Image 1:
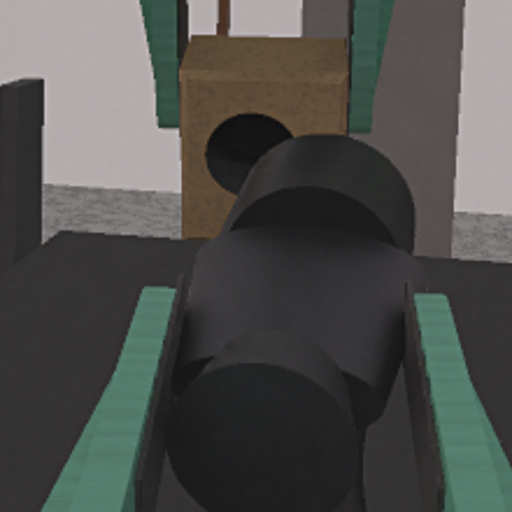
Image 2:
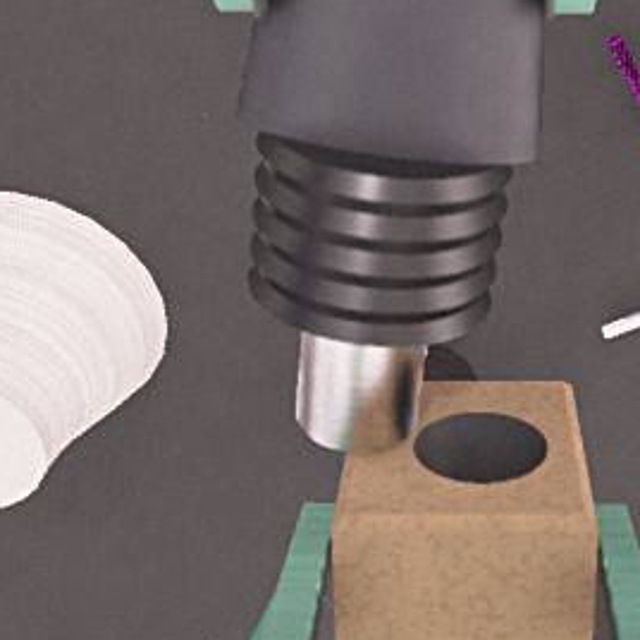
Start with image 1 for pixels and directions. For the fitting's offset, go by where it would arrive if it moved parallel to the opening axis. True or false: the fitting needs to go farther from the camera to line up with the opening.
False
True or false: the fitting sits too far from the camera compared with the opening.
True
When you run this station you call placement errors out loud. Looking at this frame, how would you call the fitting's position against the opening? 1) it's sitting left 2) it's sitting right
2
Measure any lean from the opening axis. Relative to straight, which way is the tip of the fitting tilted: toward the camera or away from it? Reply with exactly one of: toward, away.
away
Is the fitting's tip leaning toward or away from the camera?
It's leaning away from the camera.
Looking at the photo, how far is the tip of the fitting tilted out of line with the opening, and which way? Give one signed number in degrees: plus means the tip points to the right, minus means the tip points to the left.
8°
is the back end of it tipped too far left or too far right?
left
